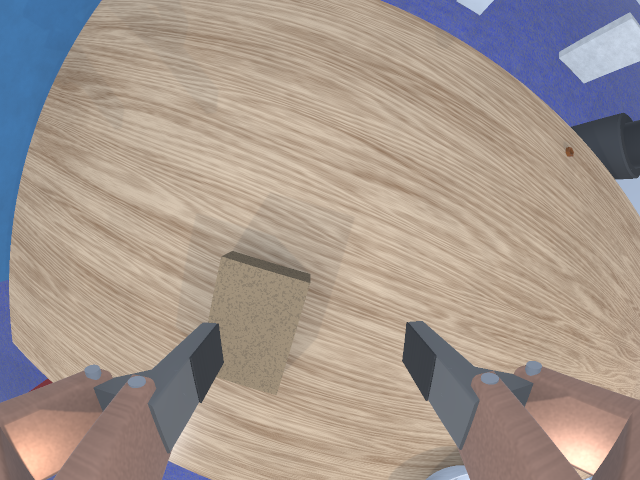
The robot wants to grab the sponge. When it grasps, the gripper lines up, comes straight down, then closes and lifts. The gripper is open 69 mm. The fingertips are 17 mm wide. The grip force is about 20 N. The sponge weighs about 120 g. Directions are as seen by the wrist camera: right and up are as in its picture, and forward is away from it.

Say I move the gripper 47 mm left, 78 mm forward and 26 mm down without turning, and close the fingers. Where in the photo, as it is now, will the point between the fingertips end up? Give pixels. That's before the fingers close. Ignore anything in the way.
(246, 336)

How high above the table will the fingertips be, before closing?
32 mm

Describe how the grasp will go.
The fingers miss it, and close on air.

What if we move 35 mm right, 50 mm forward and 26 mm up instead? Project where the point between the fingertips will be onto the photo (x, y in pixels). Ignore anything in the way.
(380, 263)

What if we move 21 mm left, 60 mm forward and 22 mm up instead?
(279, 269)
